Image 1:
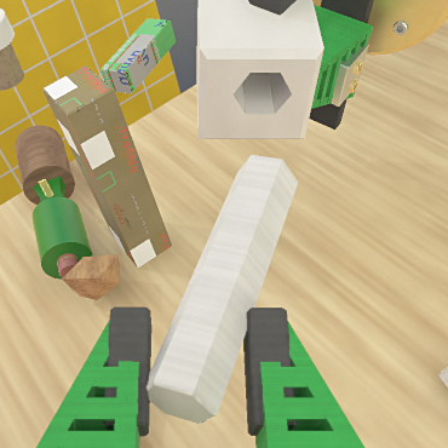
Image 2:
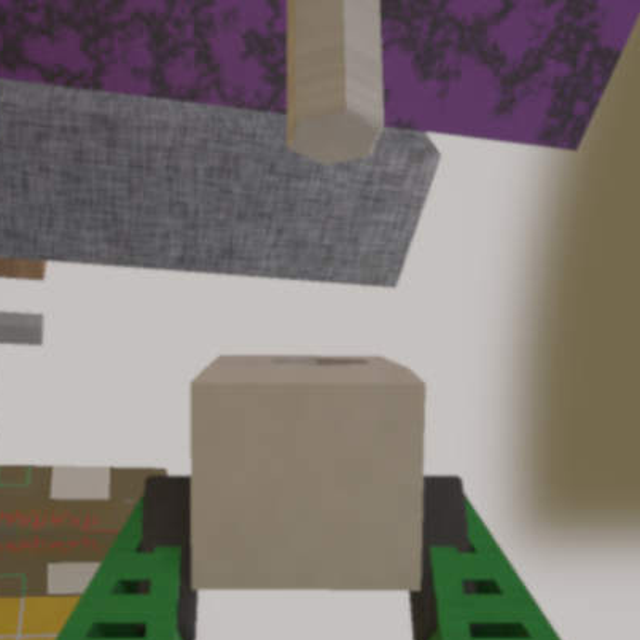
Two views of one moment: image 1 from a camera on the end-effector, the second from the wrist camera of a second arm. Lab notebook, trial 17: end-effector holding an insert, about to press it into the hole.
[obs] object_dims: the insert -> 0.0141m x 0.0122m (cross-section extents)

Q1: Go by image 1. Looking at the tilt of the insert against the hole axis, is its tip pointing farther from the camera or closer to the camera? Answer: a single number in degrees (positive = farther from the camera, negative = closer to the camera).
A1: 4

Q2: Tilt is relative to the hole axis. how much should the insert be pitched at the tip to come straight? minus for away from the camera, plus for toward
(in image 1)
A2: +4°

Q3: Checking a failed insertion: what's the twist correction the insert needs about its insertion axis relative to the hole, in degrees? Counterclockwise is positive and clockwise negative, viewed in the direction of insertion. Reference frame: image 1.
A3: -8°

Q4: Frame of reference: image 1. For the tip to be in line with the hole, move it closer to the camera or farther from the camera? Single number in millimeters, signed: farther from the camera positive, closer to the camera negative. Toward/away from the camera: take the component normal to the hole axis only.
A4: 2.1

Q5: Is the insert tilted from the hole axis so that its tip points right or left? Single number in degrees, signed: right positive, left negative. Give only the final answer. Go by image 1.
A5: 20
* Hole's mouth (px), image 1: [262, 94]
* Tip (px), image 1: [267, 176]
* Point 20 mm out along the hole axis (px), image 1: [269, 148]
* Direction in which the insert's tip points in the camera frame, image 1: [0.34, -0.76, 0.56]
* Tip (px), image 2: [334, 140]
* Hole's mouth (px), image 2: [320, 361]
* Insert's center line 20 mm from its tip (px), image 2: [332, 17]
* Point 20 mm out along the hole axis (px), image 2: [321, 217]
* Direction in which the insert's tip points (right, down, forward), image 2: [0.00, 0.97, -0.24]
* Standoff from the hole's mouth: 30.8 mm
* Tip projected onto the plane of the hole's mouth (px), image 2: [331, 360]
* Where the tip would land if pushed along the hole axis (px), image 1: [257, 88]

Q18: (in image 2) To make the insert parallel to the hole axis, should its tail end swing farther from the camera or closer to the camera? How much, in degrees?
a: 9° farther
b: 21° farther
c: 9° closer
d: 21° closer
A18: d

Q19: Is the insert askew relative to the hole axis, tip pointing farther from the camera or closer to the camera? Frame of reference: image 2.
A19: Closer

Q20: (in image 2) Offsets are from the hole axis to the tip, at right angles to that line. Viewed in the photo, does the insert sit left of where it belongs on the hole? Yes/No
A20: No

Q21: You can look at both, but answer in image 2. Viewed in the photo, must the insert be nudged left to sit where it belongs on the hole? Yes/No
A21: Yes

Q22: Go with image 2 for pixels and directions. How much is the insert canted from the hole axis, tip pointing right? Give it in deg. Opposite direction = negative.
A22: 1

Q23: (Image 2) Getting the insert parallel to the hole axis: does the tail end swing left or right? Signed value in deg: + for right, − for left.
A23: 1
